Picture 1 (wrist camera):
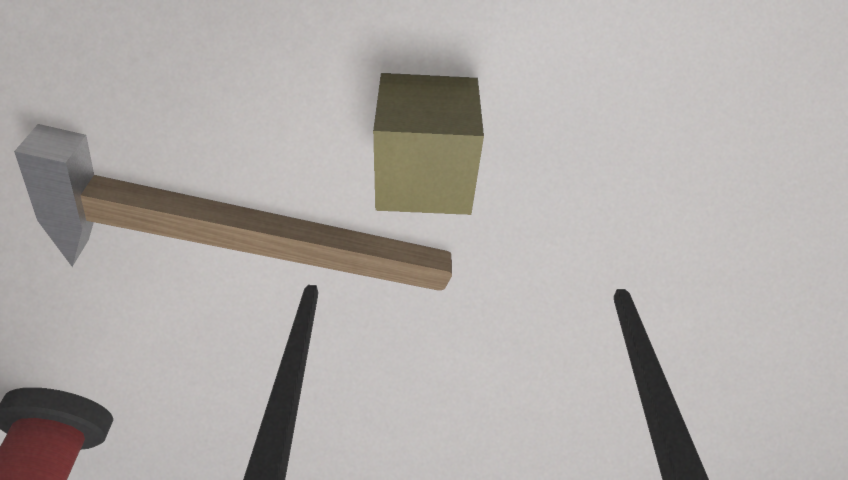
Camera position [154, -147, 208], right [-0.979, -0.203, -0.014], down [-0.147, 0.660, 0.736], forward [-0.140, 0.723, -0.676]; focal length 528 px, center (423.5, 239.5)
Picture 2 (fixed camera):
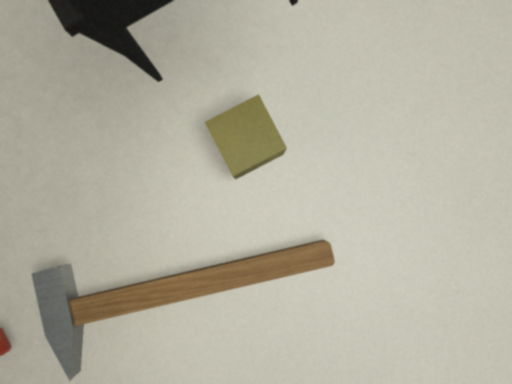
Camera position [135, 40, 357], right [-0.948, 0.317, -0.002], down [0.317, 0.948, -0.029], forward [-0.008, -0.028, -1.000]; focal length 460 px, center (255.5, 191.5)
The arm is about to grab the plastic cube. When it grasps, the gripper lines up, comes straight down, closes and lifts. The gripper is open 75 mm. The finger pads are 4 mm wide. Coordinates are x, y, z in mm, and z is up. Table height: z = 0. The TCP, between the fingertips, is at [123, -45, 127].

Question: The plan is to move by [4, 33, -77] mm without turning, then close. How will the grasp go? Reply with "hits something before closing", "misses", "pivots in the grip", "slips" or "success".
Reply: misses

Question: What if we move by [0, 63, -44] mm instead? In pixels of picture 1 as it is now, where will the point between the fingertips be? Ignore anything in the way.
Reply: [419, 295]

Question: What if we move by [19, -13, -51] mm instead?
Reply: [407, 117]
